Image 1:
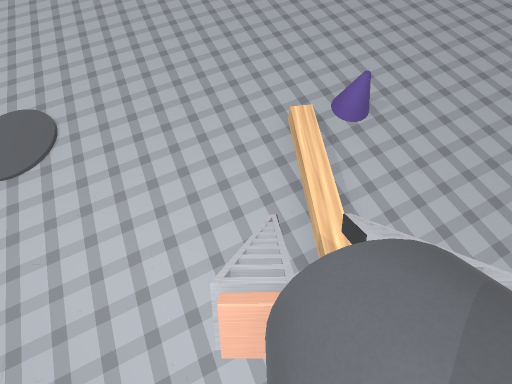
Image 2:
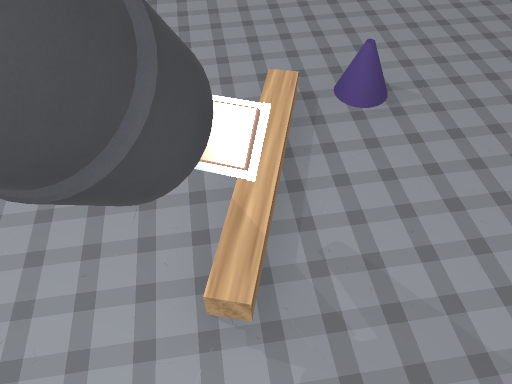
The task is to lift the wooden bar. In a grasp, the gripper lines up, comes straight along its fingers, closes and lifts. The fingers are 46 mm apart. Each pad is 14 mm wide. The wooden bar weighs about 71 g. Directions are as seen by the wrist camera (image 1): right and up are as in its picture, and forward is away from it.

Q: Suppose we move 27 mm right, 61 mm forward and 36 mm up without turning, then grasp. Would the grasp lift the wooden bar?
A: Yes

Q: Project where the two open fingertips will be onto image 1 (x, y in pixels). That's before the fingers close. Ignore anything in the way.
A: (298, 178) and (344, 177)

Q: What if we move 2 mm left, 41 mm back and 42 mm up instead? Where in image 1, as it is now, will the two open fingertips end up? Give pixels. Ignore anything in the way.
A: (281, 154) and (370, 152)

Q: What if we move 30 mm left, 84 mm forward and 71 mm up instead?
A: (242, 147) and (284, 146)
